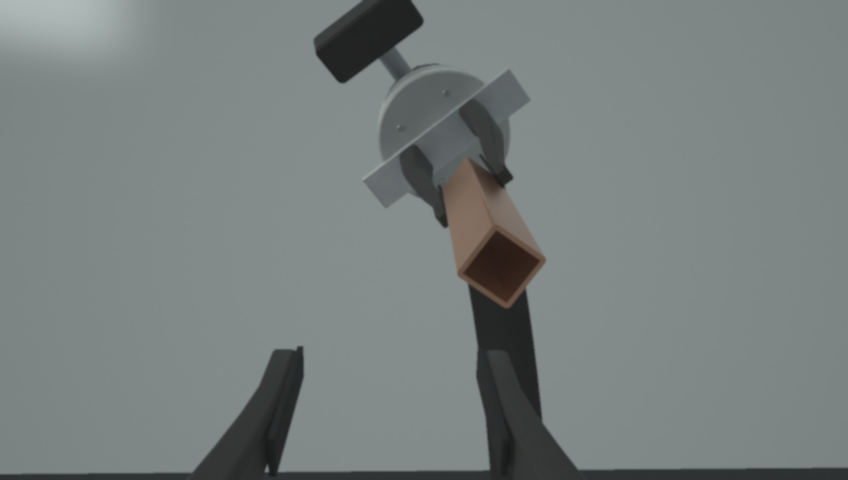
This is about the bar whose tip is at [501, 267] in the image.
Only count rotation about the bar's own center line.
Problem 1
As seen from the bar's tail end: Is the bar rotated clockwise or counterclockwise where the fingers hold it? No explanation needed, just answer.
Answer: Clockwise
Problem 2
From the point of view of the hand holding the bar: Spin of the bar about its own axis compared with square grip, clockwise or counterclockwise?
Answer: Clockwise
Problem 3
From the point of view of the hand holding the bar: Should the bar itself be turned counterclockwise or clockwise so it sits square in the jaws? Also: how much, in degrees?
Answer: Counterclockwise, 18 degrees
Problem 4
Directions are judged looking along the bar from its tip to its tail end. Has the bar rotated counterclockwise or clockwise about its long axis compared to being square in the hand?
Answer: Counterclockwise
